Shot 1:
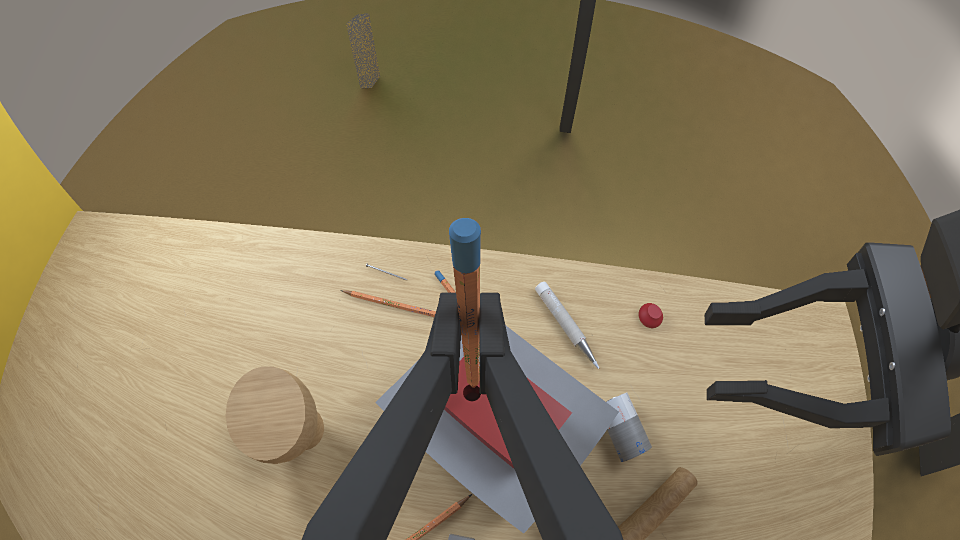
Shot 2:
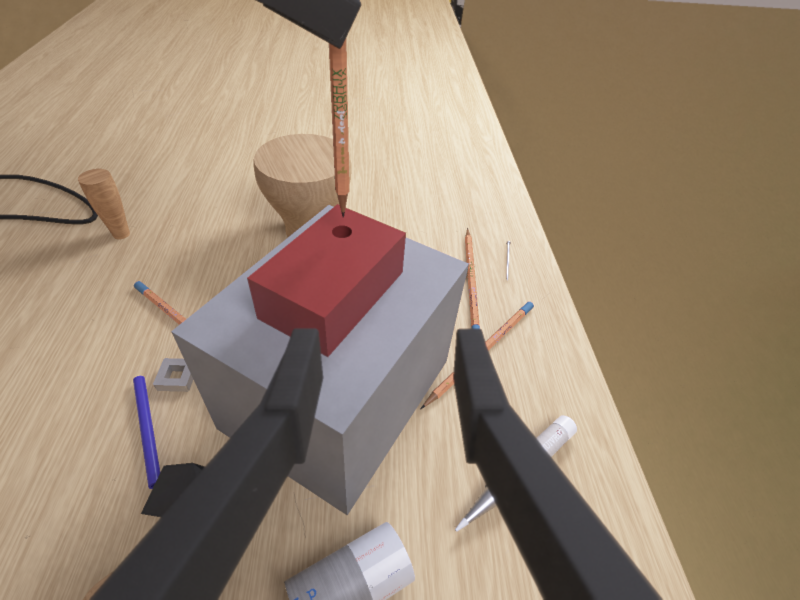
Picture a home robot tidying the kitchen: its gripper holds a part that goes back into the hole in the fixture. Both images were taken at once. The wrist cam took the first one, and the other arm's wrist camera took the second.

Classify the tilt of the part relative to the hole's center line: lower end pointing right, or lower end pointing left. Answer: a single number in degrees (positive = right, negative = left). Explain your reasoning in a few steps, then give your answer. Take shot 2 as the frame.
Lower end at (343, 217)
50 mm back along its center line: (340, 128)
If it were straight, that would be at (340, 128)
The difference has a component of 0.0 px right
At about 2.19 px/mm, that's 0.0 / 2.19 = 0.0 mm
Its top leans asin(0.0 / 50) = 0° that way
So: 0
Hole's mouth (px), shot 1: (472, 392)
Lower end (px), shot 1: (473, 387)
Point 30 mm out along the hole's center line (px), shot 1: (470, 380)
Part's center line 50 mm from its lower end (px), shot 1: (472, 362)
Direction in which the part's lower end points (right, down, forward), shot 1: [0.00, 0.53, 0.85]
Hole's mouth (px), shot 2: (342, 231)
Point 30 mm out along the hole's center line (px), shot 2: (340, 185)
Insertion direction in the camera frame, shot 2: [-0.06, 0.68, 0.73]
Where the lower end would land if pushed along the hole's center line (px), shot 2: (343, 233)
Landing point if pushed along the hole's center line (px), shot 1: (474, 391)
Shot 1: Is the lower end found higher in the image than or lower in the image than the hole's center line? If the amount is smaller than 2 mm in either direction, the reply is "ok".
ok
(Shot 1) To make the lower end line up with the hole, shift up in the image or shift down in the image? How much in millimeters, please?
Down, 0.8 mm
